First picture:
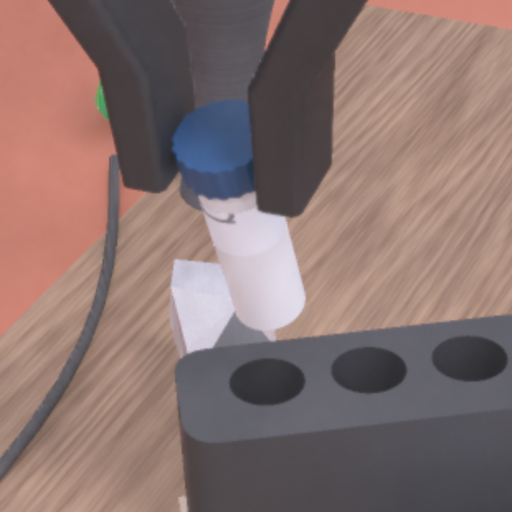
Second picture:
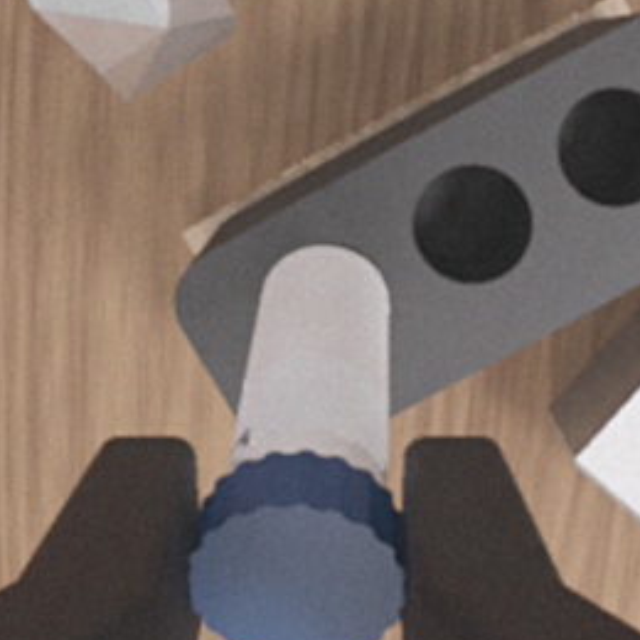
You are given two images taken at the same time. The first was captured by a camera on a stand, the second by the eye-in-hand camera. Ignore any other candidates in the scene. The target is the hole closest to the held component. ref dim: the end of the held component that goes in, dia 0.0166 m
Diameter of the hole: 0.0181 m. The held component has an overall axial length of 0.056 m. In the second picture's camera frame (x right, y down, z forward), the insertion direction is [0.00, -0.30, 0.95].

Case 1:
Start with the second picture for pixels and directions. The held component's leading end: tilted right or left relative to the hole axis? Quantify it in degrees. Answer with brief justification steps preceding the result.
Leading end at (325, 298)
50 mm back along its center line: (299, 549)
If it were straight, that would be at (316, 408)
The difference has a component of 19.4 px left
At about 10.64 px/mm, that's 19.4 / 10.64 = 1.8 mm
Its back end leans asin(1.8 / 50) = 2° that way, so its leading end points right
=> 2° right
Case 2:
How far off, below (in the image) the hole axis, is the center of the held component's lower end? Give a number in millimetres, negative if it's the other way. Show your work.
Leading end at (325, 298), hole at (329, 303)
Gap along the axis ≈ 19.2 mm
Pushed straight in, it lands at (327, 273)
Its miss has a component of 30.7 px up in the image
Scale that way ≈ 6.59 px/mm
Offset = 30.7 / 6.59 = 4.7 mm
=> -4.7
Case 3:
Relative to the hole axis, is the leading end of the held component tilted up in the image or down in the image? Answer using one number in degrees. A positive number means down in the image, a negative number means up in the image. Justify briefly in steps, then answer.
Leading end at (325, 298)
50 mm back along its center line: (299, 549)
If it were straight, that would be at (316, 408)
The difference has a component of 149.6 px down in the image
At about 9.97 px/mm, that's 149.6 / 9.97 = 15.0 mm
Its back end leans asin(15.0 / 50) = 17° that way, so its leading end points up in the image
=> -17
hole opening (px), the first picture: (267, 381)
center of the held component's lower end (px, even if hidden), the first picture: (270, 304)
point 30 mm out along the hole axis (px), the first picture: (262, 276)
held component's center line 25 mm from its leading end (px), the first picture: (250, 233)
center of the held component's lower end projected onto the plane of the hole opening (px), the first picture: (273, 369)
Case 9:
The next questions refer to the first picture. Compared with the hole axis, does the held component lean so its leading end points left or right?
right
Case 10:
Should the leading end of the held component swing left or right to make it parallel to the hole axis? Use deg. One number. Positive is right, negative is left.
-9
